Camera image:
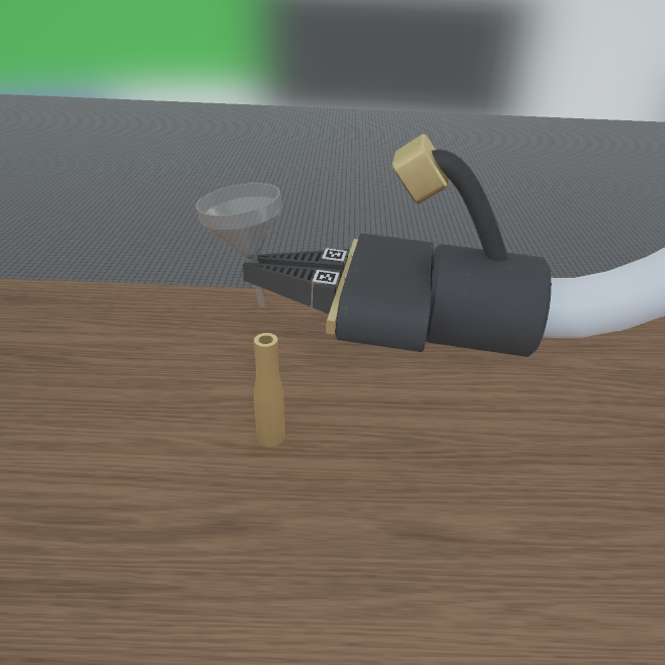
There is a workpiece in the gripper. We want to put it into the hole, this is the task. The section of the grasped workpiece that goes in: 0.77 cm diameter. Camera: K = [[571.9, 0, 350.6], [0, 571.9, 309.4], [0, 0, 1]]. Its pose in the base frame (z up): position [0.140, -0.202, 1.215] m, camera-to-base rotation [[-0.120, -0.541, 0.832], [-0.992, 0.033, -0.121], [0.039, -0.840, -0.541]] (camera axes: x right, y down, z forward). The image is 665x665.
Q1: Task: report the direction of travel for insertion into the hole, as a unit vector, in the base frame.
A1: [0.00, 0.00, -1.00]

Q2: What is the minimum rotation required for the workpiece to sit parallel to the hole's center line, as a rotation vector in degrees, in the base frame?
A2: [9, -1, 0]

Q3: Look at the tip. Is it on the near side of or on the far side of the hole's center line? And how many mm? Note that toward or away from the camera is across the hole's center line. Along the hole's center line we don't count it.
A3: 1.6 mm to the near side

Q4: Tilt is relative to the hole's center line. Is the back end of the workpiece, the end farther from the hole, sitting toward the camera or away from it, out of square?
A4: Away from it

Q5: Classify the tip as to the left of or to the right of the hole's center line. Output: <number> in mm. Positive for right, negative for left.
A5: -0.9

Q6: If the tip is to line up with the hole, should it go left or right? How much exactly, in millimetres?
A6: 0.9 mm right

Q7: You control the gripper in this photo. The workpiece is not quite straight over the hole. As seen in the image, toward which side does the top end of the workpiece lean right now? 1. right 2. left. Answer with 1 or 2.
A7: 2

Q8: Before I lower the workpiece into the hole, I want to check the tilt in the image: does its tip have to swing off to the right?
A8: No
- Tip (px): (262, 304)
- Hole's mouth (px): (265, 339)
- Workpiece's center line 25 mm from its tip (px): (256, 276)
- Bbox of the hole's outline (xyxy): [258, 335, 273, 344]
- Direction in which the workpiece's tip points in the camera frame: [0.11, 0.84, 0.53]
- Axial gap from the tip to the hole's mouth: 34.2 mm
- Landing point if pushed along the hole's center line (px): (264, 340)
